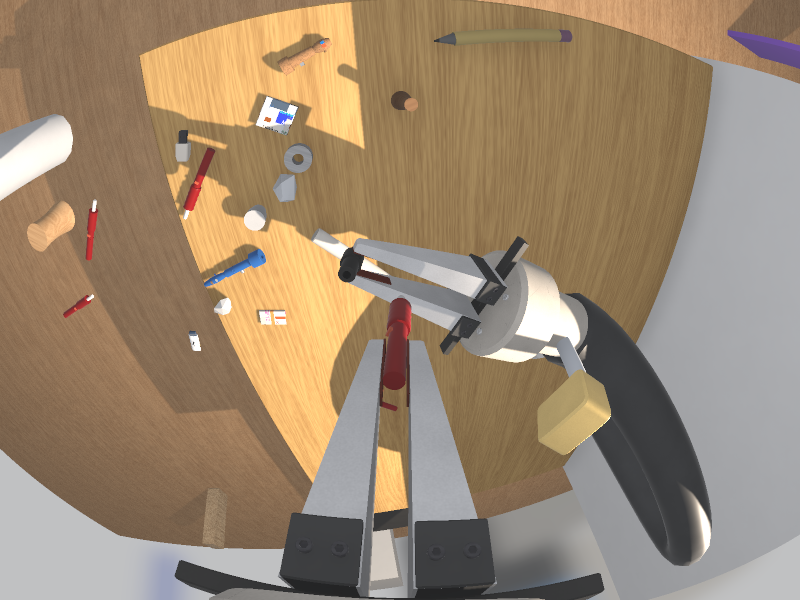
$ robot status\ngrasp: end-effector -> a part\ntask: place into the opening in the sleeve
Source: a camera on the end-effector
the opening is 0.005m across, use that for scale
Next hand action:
Tilt the part's back end 7.7 deg farther from the camera, pivoting on its tip. Shift the part 33.4 mm left and 7.4 mm closer to the camera. Then push it straight in.

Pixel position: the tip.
(401, 298)

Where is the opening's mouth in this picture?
(346, 274)

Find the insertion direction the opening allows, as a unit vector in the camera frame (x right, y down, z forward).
[0.04, -0.52, 0.85]

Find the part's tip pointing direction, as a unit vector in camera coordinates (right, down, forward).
[0.04, -0.40, 0.92]

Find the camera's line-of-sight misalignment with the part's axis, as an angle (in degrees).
23.5

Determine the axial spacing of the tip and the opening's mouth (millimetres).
0.5
